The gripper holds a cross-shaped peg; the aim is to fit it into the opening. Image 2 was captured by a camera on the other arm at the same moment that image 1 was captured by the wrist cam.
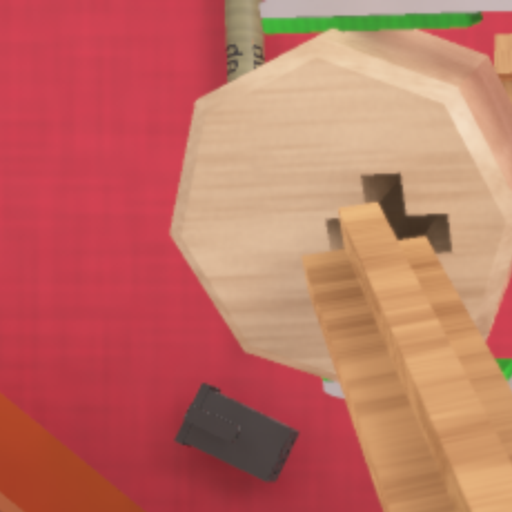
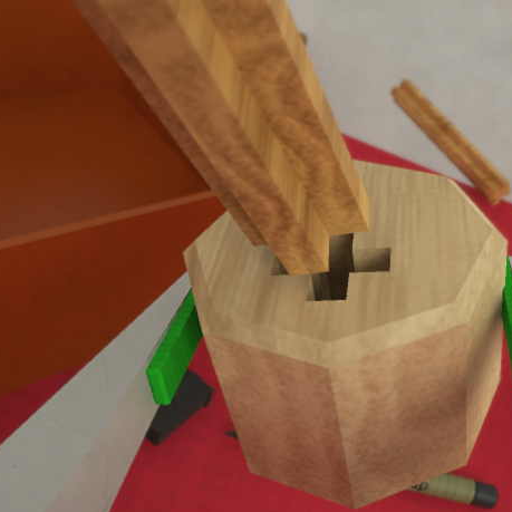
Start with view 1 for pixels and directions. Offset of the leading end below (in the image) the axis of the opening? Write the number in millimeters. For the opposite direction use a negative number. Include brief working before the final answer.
Leading end at x=367, y=264, opening at x=389, y=235
Gap along the axis ≈ 4.8 mm
Pushed straight in, it lands at x=374, y=254
Its miss has a component of 18.3 px toward the bottom of the picture
Scale that way ≈ 7.58 px/mm
Offset = 18.3 / 7.58 = 2.4 mm
Answer: +2.4
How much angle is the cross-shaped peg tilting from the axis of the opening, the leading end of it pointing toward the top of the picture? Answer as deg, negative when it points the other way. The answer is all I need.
+7
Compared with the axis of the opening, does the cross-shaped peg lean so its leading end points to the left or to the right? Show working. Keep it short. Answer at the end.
Leading end at x=367, y=264
50 mm back along its center line: x=452, y=455
If it were straight, that would be at x=259, y=407
The difference has a component of 179.3 px to the right
At about 10.3 px/mm, that's 179.3 / 10.3 = 17.4 mm
Its back end leans asin(17.4 / 50) = 20° that way, so its leading end points to the left
Answer: left
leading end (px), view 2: x=311, y=223
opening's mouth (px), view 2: x=331, y=261
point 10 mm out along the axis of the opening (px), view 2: x=322, y=199
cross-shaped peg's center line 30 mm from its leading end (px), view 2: x=213, y=51
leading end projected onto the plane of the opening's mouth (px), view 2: x=316, y=251
